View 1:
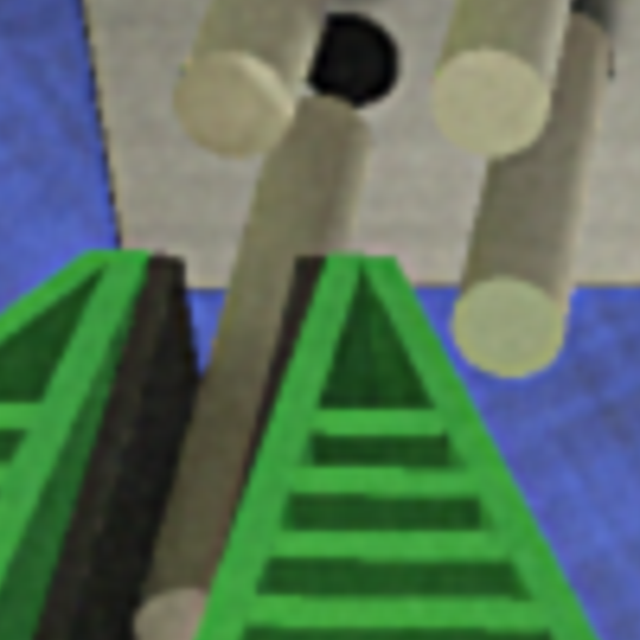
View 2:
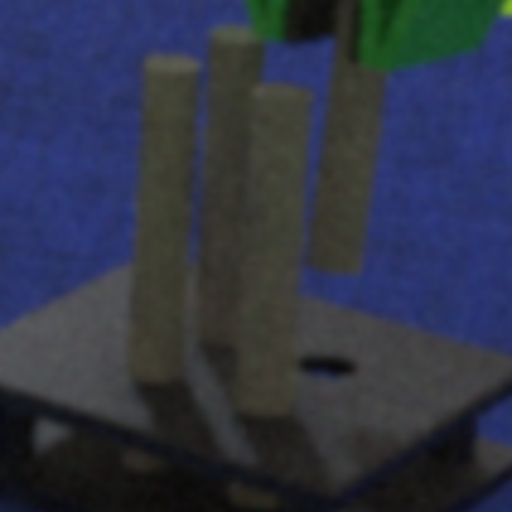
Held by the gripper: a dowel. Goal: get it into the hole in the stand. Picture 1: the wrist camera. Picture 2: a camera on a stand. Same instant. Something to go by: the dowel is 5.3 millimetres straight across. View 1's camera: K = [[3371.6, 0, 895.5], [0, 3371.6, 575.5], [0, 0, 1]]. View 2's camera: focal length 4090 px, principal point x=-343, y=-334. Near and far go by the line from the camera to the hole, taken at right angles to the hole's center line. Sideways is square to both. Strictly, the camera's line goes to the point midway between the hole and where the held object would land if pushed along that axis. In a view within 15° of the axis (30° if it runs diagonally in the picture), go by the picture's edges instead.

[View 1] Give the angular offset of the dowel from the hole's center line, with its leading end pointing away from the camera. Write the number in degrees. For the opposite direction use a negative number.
-7

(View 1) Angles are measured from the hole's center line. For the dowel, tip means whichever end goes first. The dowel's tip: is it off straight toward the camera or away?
Toward, by 7°.

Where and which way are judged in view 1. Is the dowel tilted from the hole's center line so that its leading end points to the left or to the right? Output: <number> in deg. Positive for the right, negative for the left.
-2

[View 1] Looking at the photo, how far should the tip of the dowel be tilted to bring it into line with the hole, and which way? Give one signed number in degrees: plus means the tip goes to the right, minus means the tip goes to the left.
2°

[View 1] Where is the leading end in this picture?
x=322, y=139

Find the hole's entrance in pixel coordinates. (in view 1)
x=349, y=60

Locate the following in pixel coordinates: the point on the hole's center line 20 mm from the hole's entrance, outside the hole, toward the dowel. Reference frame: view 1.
x=293, y=232

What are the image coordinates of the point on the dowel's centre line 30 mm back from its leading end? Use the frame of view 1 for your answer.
x=229, y=505

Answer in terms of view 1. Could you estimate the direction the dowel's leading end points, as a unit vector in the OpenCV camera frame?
[0.01, -0.65, 0.76]

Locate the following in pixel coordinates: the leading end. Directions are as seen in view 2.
x=333, y=267

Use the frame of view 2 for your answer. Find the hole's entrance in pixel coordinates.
x=326, y=366

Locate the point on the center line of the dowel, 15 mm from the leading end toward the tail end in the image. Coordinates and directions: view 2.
x=354, y=110

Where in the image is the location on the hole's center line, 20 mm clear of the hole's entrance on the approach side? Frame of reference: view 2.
x=340, y=163

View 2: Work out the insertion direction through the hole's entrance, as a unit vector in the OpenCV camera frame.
[-0.03, 0.97, 0.23]

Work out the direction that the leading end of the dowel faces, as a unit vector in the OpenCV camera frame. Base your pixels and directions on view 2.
[-0.11, 0.98, 0.14]

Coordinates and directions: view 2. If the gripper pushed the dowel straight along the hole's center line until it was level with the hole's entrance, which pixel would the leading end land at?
x=326, y=366

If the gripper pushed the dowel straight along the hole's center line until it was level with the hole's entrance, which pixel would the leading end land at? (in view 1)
x=348, y=58

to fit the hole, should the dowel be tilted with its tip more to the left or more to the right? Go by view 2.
right
